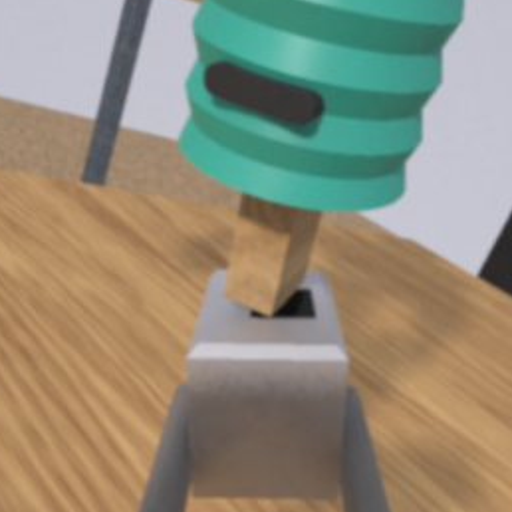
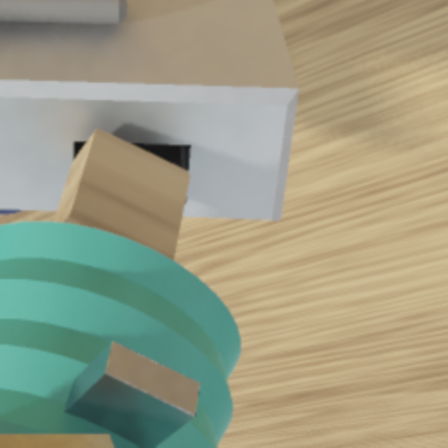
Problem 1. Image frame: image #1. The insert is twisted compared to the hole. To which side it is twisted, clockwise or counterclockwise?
Clockwise
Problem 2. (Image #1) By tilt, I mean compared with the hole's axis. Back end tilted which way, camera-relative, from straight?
Toward the camera.
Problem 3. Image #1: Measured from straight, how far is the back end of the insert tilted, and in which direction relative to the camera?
12.8°, toward the camera
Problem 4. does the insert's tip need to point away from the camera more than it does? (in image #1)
no
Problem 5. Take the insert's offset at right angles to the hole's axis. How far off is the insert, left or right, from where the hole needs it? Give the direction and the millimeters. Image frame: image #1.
3 mm left
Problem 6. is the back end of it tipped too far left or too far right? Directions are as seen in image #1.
right
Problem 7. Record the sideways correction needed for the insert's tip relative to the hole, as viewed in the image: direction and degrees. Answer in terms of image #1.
Right, 10.6°
